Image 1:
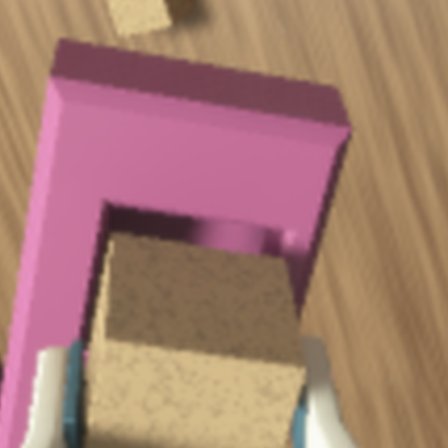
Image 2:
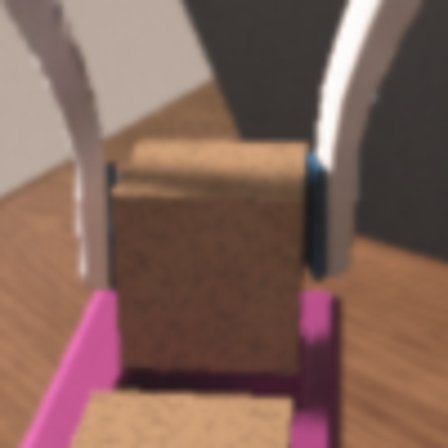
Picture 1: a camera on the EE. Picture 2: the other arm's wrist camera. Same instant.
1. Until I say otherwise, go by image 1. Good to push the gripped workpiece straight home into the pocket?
Yes. It's lined up and straight, so slide it straight in.
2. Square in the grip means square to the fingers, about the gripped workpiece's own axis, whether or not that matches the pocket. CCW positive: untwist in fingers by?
+13°
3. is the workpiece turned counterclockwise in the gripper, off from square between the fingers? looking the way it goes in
no
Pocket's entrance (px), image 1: (182, 297)
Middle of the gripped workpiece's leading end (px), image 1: (182, 318)
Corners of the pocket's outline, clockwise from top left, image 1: (110, 207), (285, 235), (248, 379), (83, 355)
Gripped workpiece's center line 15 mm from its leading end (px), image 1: (185, 387)
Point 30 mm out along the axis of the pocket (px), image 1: (187, 440)
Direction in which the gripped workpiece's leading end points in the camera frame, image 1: [-0.04, -0.42, 0.90]
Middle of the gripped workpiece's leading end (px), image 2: (216, 333)
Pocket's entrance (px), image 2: (216, 362)
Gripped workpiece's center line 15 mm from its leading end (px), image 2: (215, 232)
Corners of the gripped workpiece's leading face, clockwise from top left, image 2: (145, 296), (302, 302), (297, 374), (119, 367)
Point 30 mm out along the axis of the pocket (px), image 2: (214, 158)
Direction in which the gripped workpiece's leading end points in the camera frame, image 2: [0.02, 0.89, 0.45]
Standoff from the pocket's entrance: 5 mm
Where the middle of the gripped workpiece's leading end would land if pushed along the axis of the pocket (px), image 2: (216, 363)
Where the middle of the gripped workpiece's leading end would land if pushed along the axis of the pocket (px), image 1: (181, 299)
